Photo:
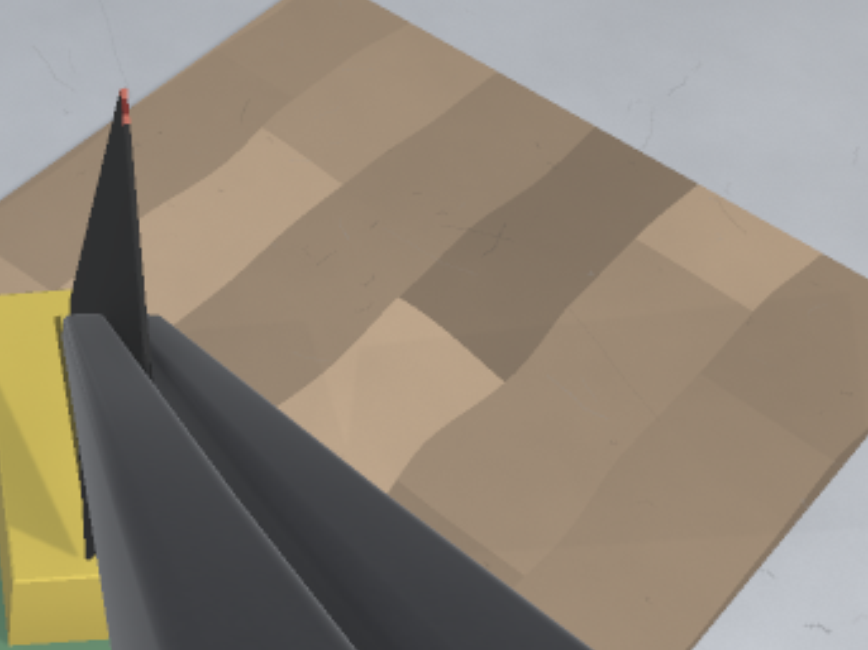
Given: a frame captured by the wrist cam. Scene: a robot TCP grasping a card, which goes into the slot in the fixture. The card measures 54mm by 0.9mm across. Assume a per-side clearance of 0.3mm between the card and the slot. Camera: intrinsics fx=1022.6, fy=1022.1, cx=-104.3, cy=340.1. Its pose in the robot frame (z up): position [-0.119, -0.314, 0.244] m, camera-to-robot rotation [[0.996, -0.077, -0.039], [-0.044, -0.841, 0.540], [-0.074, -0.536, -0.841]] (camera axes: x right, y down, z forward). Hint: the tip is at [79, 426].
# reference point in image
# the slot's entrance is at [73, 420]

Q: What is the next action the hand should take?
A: Swing the card's upper end 3° left and 15° away from the camera, pivoting on its tip. Turn it 3° counterclockwise, as seen from its upper end. Move the card 1.3 mm left and 5.6 mm away from the camera. Then slide it straight in.
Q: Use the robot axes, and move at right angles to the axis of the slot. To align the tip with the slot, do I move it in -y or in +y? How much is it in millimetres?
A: 5.8 mm +y
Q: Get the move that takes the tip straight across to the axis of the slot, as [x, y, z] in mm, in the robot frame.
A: [0.2, 5.8, 0.0]
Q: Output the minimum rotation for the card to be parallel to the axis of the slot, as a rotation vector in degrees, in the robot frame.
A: [-15, 1, 0]
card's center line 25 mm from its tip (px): [91, 396]
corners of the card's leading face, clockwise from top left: [69, 308], [73, 308], [89, 553], [84, 553]
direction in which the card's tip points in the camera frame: [0.08, 0.30, 0.95]
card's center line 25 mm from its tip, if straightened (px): [89, 363]
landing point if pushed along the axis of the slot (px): [76, 444]
